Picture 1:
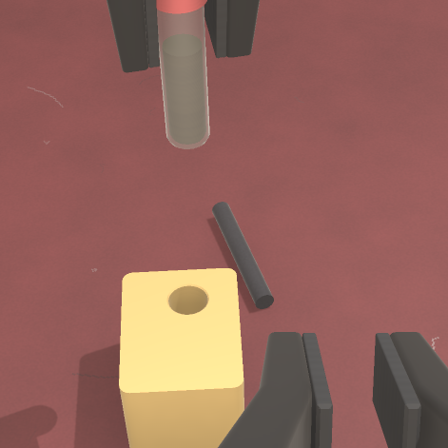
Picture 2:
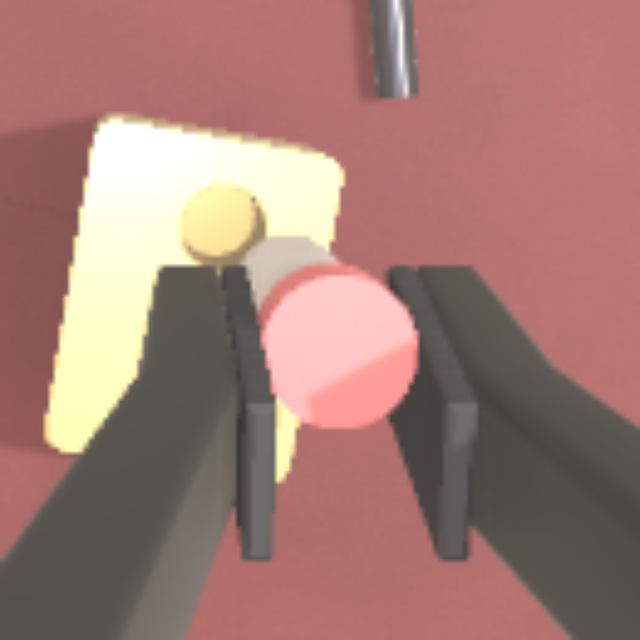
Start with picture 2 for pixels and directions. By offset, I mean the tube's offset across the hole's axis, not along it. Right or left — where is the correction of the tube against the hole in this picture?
Left
